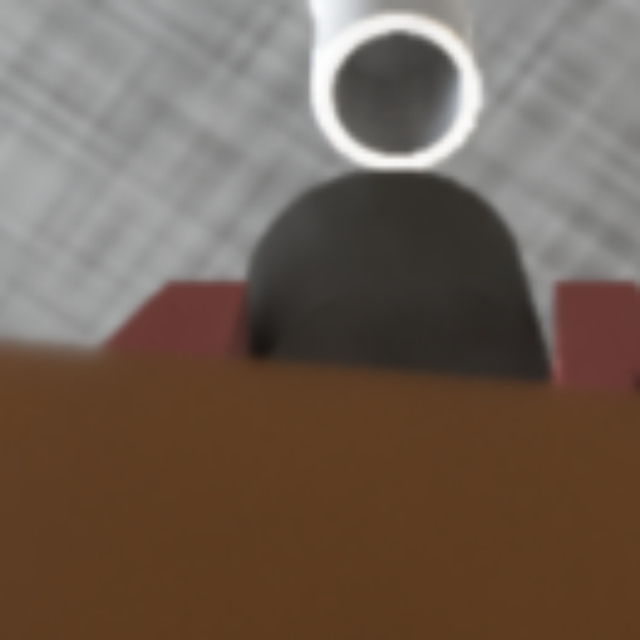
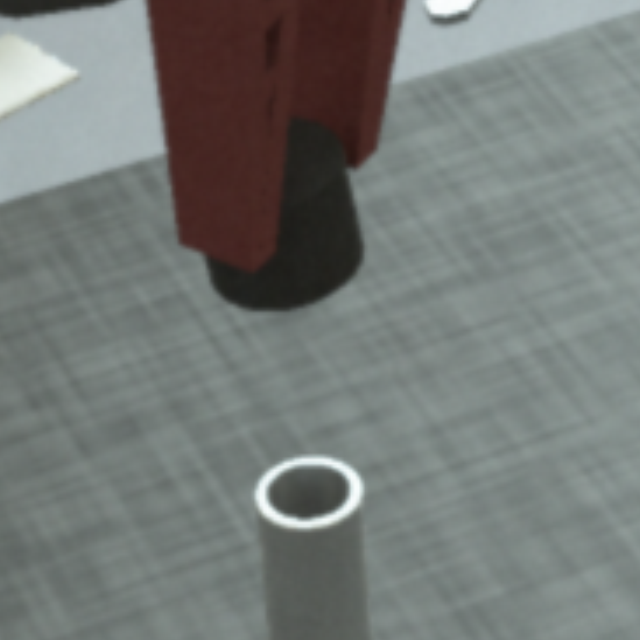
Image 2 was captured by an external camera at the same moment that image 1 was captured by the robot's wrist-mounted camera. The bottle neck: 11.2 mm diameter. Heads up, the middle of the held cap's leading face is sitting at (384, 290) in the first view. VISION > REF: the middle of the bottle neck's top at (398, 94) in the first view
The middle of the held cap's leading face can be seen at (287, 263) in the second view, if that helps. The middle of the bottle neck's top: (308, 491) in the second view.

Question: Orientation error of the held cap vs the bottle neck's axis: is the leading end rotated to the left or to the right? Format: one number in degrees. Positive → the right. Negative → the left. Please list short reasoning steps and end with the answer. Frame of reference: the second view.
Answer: Leading end at (287, 263)
10 mm back along its center line: (269, 185)
If it were straight, that would be at (280, 183)
The difference has a component of 11.9 px to the left
At about 10.01 px/mm, that's 11.9 / 10.01 = 1.2 mm
Its tail end leans asin(1.2 / 10) = 7° that way, so its leading end points to the right
Final answer: 7

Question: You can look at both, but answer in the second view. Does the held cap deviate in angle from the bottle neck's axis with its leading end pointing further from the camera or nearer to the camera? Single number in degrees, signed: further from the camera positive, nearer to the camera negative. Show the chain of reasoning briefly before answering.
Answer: If it were straight, the held cap would be seen about 53° from end-on
It's seen about 53° from end-on
Its tail end leans 53 - 53 = 0°
Final answer: 0

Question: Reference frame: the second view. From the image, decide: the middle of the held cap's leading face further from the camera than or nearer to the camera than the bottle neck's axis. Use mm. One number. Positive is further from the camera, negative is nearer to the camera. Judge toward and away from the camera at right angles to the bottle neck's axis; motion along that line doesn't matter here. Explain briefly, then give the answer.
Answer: The second view: leading end at (287, 263), bottle neck at (308, 491)
The first view: leading end at (384, 290), bottle neck at (398, 94)
Let g be the gap along the axis, d the offset away from the second view's camera, and s the offset to the right in the second view
s ≈ -0.3 mm
In the second view it looks 23.0 mm out along the axis: 0.76 g + 0.65 d = 23.0
In the first view it looks -1.6 mm across the axis (right is positive): -0.87 d - 0.49 s = -1.6
Solving: g = 28.5 mm, d = 2.0 mm
Final answer: 2.0

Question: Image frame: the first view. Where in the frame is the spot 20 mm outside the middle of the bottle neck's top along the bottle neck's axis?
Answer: (406, 209)

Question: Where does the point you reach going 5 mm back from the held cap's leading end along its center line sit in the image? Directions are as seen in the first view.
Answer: (392, 336)

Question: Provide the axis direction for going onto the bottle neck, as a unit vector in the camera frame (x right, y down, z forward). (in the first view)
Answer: [-0.06, -0.27, 0.96]

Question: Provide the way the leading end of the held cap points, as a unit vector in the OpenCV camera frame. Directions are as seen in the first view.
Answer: [-0.13, -0.36, 0.92]

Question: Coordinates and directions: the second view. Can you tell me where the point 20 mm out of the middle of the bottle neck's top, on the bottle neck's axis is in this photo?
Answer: (296, 341)

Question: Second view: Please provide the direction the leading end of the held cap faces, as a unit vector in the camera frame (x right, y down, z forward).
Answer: [0.15, 0.83, 0.54]

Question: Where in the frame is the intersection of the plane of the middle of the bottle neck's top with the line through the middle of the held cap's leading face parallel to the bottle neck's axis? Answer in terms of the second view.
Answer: (305, 479)

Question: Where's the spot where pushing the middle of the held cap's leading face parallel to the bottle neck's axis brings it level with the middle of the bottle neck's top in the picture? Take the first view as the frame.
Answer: (376, 112)

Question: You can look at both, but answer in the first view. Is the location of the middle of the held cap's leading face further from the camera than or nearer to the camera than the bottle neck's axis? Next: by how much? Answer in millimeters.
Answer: Further, 1.2 mm
